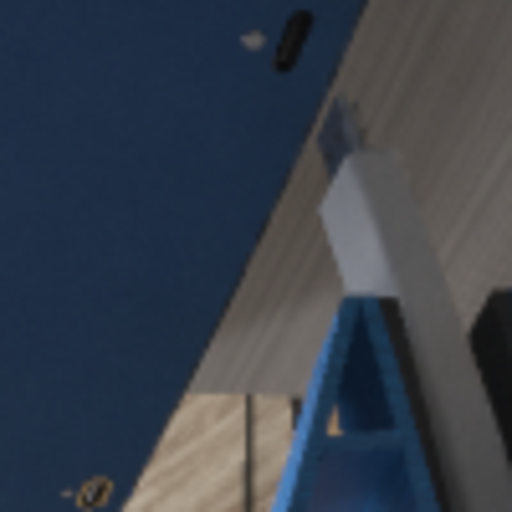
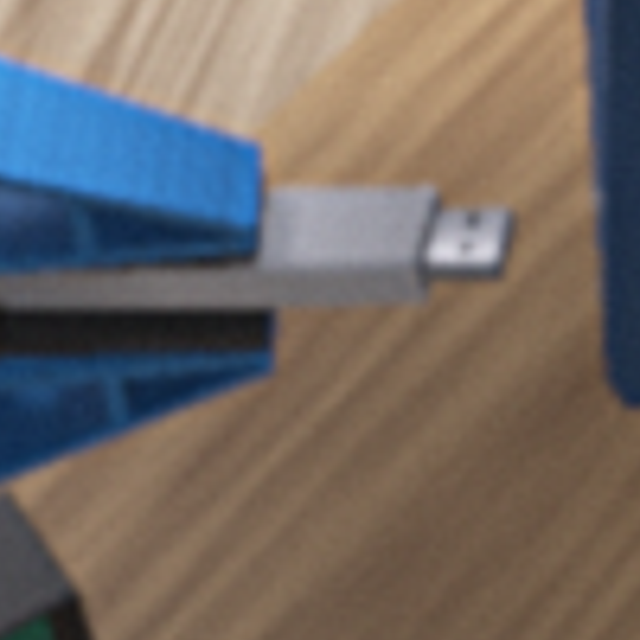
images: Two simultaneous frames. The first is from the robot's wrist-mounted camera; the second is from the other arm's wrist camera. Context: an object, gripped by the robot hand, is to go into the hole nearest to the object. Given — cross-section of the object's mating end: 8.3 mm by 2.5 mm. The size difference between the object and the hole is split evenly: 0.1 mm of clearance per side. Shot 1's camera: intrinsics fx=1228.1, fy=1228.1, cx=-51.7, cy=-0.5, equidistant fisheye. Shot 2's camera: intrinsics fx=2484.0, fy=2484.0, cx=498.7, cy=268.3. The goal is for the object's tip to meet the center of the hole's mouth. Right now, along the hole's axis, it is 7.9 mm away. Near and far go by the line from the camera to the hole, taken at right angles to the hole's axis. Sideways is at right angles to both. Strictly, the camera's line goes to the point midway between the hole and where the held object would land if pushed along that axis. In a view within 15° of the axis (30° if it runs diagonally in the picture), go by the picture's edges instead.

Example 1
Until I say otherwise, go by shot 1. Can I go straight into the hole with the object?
No. Tilt the object's rear end 4° left and 13° towards the camera, pivoting on its tip. Turn it 7° clockwise, as seen from its rear end. Move the object 2.0 mm left and 3.7 mm towards the camera. Then guide it straight in.

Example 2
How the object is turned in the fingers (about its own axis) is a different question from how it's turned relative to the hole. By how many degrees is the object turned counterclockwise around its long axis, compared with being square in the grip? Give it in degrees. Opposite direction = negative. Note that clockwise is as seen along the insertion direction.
-1

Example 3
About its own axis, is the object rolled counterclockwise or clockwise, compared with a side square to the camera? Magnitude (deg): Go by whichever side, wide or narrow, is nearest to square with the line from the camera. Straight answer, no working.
Clockwise, 26°
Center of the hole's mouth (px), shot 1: [292, 42]
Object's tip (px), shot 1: [334, 117]
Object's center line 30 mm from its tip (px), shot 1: [432, 401]
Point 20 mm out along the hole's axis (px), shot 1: [334, 193]
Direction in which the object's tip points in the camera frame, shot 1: [-0.14, -0.77, 0.62]
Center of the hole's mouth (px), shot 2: [598, 234]
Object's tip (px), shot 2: [507, 244]
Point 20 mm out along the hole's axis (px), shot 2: [368, 242]
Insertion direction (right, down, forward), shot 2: [1.00, -0.03, -0.01]
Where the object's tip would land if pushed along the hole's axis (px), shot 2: [597, 241]
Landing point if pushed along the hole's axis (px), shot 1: [318, 61]

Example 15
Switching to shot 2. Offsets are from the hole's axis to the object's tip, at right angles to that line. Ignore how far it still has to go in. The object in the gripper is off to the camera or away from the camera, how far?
Away from the camera, 4.2 mm.

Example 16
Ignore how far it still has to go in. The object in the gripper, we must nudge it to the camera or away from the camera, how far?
To the camera, 4.2 mm.
